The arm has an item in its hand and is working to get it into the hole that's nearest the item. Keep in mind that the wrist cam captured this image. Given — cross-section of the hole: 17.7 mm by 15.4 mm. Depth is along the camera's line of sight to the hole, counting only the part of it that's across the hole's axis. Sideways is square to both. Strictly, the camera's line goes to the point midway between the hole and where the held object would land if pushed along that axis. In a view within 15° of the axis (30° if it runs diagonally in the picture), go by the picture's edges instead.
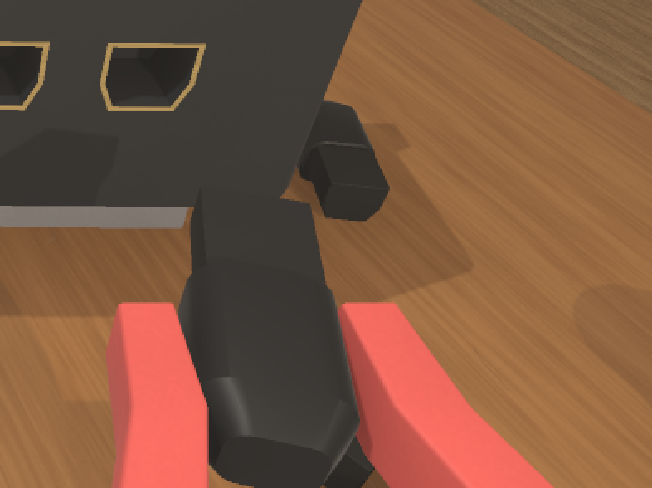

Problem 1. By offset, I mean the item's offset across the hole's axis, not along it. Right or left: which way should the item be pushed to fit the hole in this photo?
It should be pushed to the left.

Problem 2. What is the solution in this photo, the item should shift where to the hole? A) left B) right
A

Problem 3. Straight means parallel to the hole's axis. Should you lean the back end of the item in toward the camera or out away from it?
away

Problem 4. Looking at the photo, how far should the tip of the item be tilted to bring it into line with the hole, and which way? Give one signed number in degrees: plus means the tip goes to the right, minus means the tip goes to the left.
-12°
